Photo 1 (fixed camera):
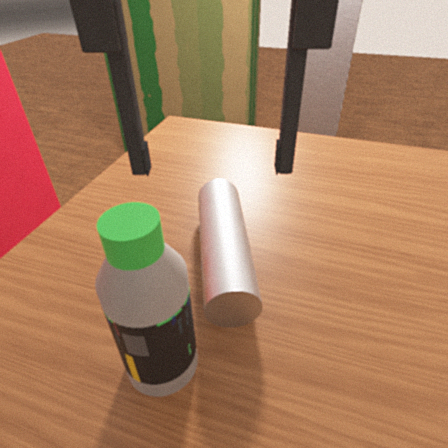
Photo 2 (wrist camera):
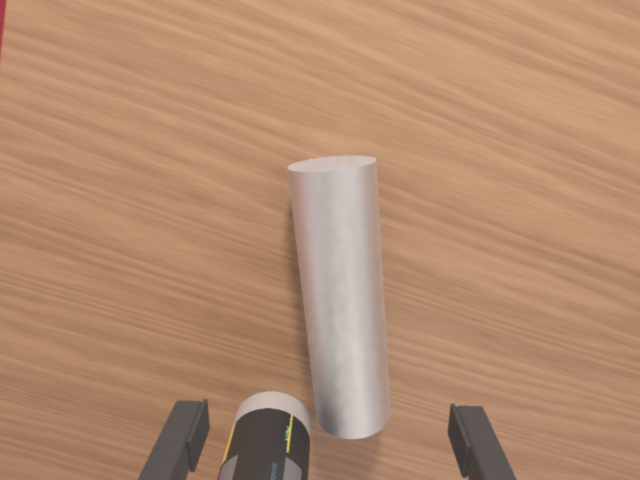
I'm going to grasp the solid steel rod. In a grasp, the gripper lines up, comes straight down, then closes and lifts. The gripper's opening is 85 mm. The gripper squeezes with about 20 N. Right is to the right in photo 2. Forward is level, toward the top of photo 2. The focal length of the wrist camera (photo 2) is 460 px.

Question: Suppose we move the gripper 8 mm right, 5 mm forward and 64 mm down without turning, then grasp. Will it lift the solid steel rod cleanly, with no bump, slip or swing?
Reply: No.

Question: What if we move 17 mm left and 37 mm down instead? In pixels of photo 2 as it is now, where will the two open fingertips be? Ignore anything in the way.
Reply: (191, 354) and (388, 358)

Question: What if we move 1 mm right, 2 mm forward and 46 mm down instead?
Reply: (235, 341) and (425, 344)

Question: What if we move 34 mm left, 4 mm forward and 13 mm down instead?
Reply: (128, 379) and (350, 383)

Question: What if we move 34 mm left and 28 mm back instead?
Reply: (125, 472) and (350, 477)

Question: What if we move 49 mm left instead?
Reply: (74, 411) and (310, 415)

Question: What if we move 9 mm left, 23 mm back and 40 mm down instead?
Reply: (215, 395) and (403, 398)
